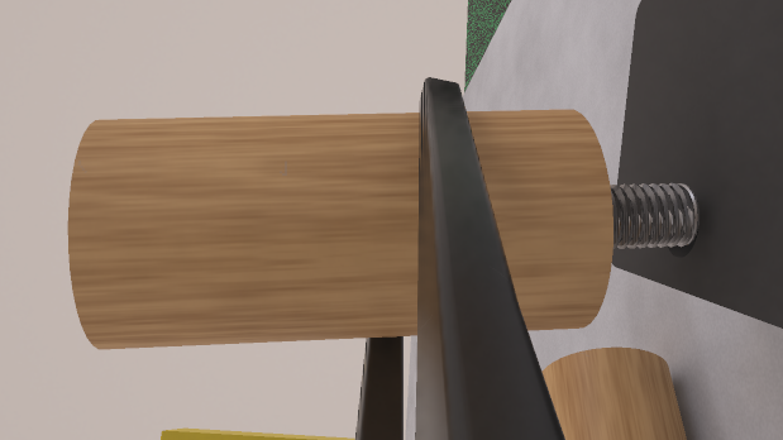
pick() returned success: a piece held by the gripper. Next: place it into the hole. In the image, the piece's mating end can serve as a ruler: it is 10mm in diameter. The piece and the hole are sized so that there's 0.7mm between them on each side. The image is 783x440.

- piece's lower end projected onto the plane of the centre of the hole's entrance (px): (698, 215)
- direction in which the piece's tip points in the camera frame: [0.99, -0.03, 0.13]
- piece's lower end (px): (684, 214)
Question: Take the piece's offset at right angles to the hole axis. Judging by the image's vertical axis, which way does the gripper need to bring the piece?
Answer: Down
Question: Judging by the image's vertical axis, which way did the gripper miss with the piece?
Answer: Up
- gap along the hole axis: 2.3 mm
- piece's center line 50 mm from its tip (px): (361, 225)
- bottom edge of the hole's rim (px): (677, 257)
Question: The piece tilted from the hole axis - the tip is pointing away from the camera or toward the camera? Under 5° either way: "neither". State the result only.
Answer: neither
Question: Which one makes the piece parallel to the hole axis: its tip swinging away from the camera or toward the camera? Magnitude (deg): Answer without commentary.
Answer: toward, 1.1°
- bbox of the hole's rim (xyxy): [664, 188, 699, 257]
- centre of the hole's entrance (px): (681, 222)
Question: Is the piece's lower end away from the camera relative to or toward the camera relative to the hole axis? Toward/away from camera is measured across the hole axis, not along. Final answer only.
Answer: toward
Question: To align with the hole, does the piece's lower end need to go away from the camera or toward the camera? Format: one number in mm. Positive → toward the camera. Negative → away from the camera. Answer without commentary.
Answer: -5.1
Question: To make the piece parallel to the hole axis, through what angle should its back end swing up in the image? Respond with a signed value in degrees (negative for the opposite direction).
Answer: 7.2
